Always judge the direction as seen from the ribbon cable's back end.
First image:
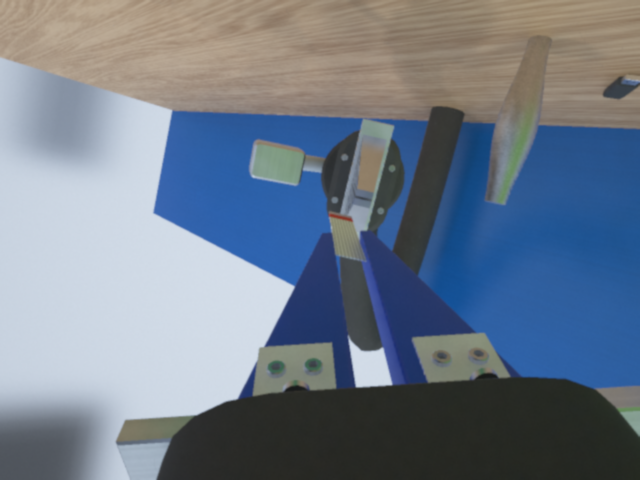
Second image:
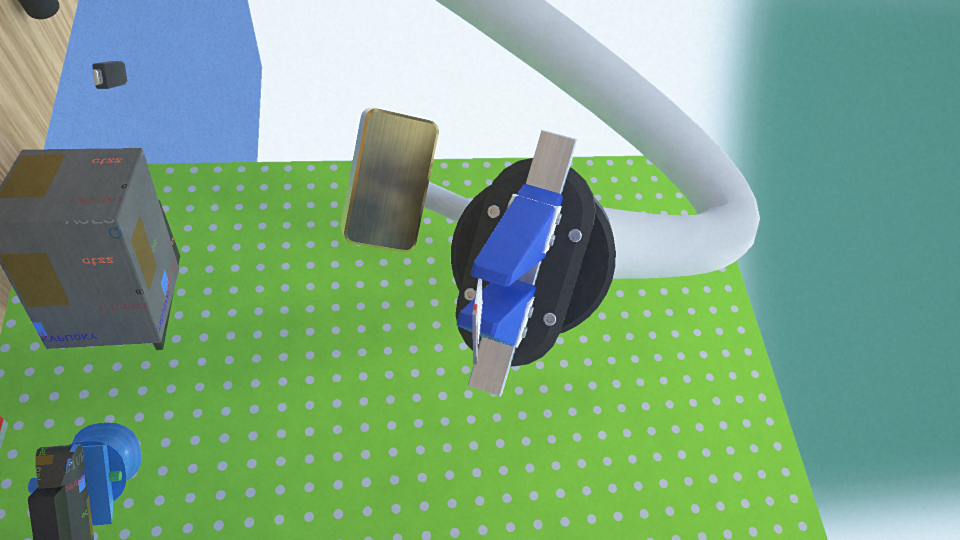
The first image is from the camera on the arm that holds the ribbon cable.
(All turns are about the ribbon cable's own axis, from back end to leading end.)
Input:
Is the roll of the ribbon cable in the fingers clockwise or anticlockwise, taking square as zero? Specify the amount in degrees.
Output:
clockwise, 16 degrees
